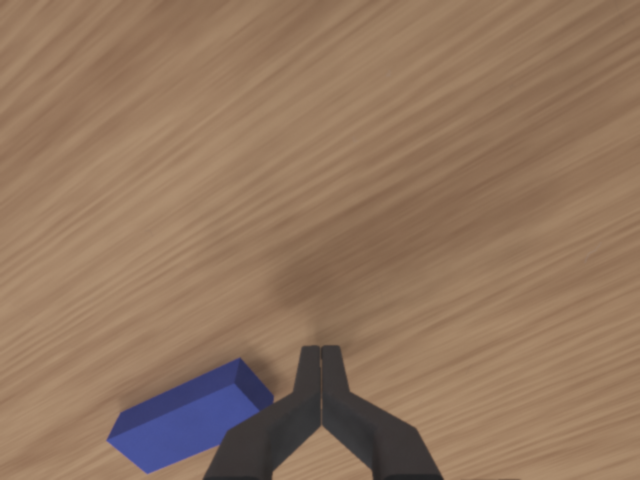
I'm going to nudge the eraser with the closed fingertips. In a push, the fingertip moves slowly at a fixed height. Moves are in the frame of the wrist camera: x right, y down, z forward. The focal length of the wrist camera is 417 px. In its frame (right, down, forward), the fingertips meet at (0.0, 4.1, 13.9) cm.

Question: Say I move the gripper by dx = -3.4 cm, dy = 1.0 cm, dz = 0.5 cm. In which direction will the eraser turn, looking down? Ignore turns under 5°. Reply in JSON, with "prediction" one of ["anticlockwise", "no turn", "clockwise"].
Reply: {"prediction": "anticlockwise"}
